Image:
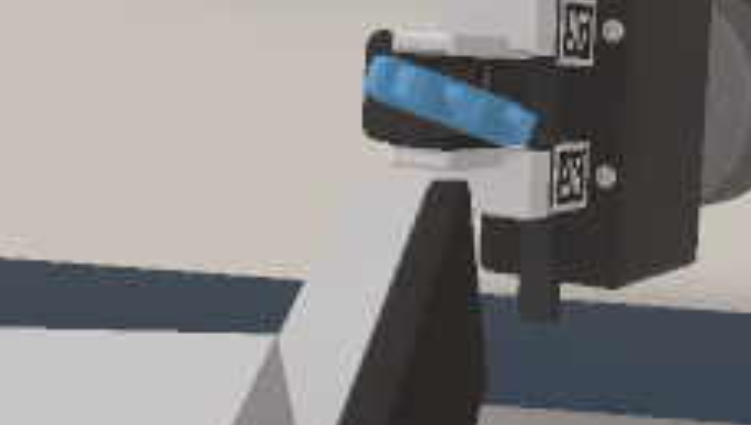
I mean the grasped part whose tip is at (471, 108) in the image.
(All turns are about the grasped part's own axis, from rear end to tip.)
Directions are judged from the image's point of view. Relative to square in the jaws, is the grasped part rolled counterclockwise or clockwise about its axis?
Clockwise
